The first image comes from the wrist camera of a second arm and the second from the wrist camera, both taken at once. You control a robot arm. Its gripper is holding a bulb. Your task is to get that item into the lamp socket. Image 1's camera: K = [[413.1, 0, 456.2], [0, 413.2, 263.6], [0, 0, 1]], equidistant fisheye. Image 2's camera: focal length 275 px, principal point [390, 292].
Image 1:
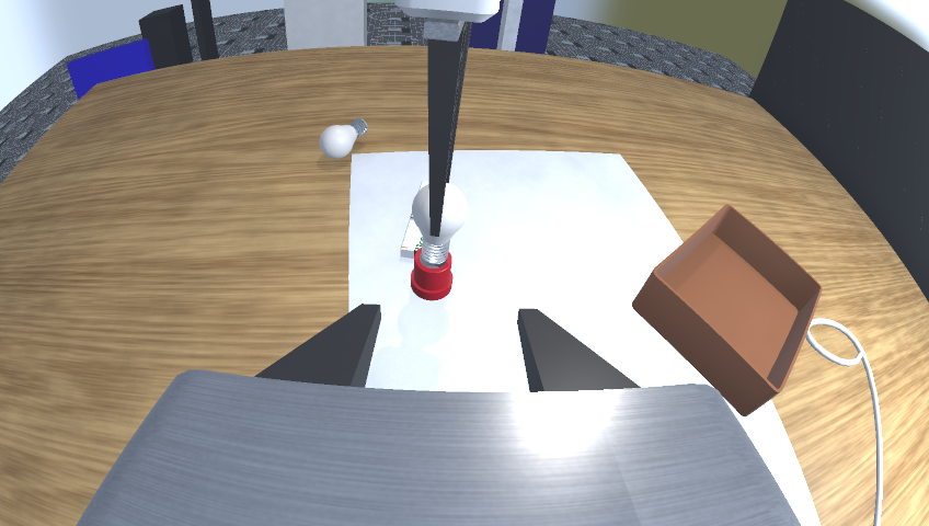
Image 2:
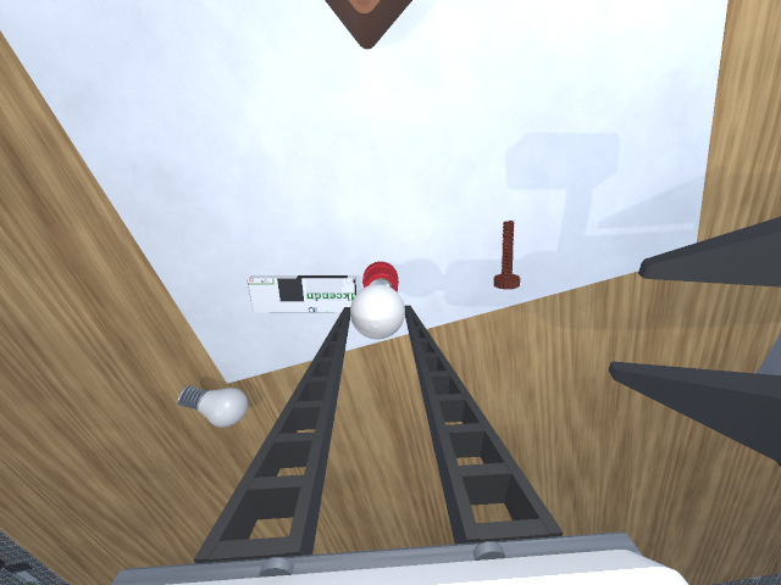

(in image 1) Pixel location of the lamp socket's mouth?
[433, 258]
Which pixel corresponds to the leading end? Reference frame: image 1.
[434, 255]
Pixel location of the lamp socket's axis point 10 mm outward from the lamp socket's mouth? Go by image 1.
[434, 246]
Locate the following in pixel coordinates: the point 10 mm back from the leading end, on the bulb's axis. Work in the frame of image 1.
[435, 243]
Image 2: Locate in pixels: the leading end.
[379, 290]
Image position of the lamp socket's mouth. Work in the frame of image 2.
[380, 290]
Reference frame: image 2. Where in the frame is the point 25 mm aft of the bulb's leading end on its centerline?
[378, 303]
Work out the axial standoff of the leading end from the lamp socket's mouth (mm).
2.0 mm
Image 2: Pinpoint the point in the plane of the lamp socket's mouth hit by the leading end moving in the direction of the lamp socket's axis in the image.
[379, 289]
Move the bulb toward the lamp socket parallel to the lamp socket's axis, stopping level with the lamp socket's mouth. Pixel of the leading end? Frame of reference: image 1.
[434, 257]
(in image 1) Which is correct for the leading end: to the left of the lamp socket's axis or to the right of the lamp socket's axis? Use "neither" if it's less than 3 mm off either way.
neither
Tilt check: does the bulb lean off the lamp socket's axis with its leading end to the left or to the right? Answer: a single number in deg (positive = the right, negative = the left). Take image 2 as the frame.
2
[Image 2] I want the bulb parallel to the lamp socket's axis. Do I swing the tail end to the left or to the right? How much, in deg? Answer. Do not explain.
right, 2°
